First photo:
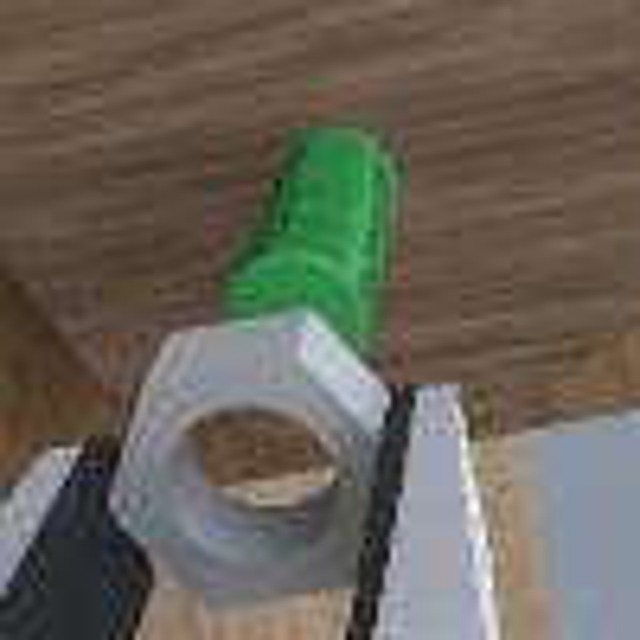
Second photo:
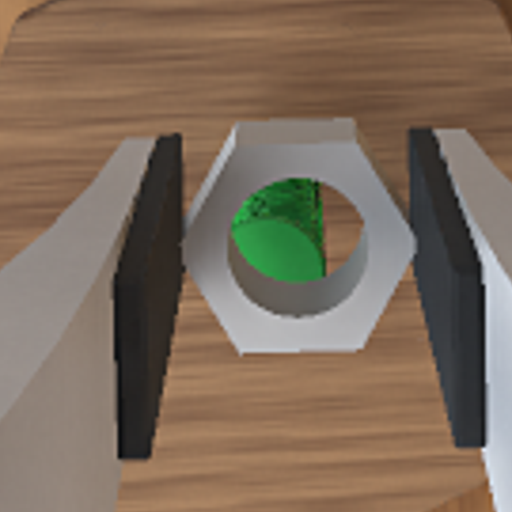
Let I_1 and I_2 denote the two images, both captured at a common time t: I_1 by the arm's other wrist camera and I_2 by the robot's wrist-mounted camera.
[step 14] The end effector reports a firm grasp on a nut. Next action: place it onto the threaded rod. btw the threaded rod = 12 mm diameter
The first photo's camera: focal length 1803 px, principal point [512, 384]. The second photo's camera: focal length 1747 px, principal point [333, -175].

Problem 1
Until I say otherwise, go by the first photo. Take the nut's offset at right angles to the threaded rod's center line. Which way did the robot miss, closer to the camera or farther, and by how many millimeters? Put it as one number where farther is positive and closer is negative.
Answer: +7.6 mm
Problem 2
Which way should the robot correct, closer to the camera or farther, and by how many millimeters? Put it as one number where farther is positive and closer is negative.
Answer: -7.6 mm
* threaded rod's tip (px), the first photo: [294, 322]
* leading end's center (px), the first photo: [268, 432]
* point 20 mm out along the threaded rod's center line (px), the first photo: [262, 419]
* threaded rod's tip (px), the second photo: [267, 273]
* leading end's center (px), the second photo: [297, 217]
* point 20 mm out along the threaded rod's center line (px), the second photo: [265, 343]
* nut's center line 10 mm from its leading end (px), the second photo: [298, 247]
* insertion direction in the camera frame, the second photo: [-0.03, -0.05, 1.00]
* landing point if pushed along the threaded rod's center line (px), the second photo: [296, 203]
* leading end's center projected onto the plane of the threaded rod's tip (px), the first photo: [276, 408]
